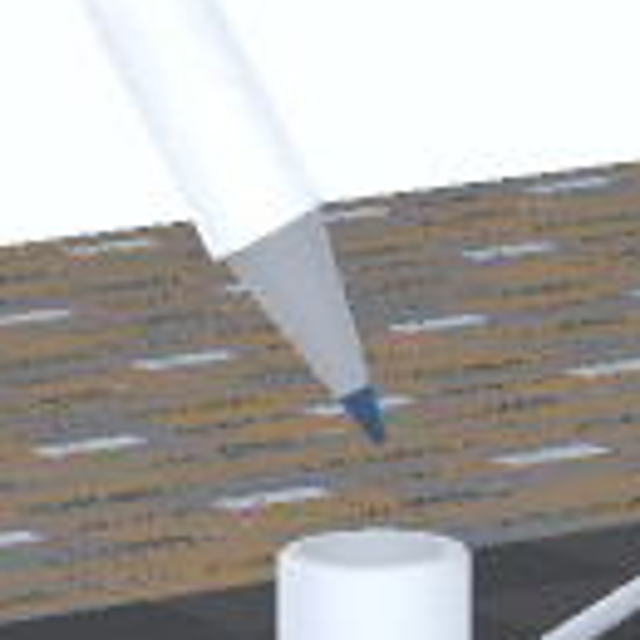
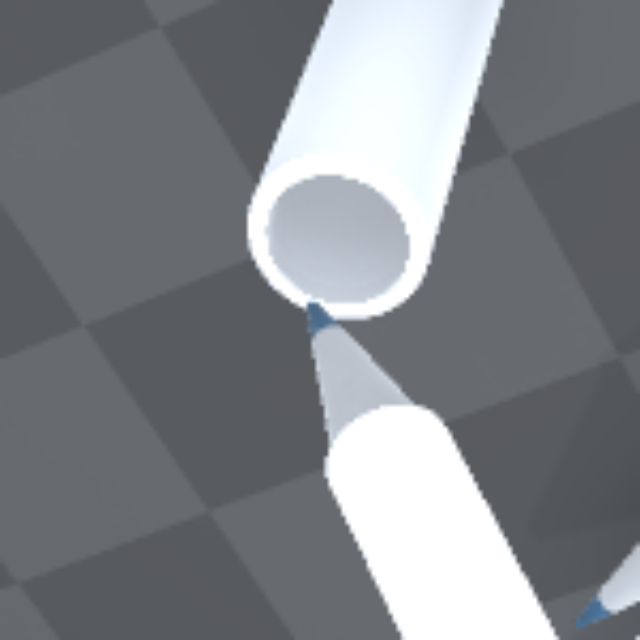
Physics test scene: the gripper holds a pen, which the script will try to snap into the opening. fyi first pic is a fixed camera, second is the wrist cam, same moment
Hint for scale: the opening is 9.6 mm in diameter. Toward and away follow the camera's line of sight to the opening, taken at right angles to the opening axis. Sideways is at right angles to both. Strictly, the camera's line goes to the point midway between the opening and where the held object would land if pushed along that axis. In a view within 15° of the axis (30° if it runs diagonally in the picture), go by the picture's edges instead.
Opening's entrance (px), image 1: [373, 548]
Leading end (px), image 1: [381, 444]
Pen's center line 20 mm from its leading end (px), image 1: [236, 167]
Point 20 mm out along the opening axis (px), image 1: [374, 238]
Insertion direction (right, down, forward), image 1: [0.05, 0.95, 0.30]
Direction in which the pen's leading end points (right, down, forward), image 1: [0.48, 0.87, 0.10]
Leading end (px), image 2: [311, 304]
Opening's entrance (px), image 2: [337, 240]
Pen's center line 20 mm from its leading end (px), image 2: [411, 503]
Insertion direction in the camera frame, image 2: [0.04, -0.62, 0.78]
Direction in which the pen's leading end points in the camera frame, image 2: [-0.40, -0.70, 0.59]
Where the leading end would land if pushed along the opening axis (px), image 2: [328, 256]
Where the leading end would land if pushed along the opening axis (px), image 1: [381, 544]

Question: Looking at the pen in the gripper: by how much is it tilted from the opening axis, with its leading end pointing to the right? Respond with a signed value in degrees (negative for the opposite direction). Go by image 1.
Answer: +27.5

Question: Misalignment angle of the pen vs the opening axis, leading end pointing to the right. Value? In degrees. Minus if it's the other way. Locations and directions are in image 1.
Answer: +27.5

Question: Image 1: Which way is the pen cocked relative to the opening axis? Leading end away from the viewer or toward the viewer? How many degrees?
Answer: 5.9° toward

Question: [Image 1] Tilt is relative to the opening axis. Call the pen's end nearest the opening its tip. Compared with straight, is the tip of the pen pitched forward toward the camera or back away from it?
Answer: The tip is pitched forward toward the camera.

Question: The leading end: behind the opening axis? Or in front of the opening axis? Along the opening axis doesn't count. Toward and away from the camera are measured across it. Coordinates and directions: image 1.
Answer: Behind

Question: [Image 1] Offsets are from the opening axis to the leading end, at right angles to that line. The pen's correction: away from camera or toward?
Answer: Toward the camera.
